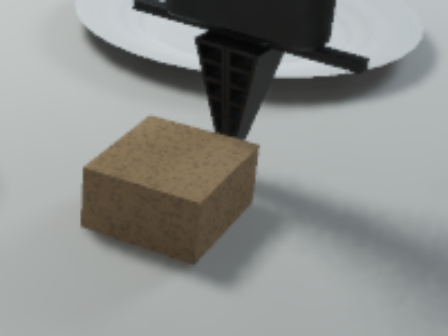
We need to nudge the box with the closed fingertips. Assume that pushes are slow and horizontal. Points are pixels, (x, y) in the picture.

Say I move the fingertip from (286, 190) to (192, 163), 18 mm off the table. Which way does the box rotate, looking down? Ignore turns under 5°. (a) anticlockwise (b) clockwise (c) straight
a
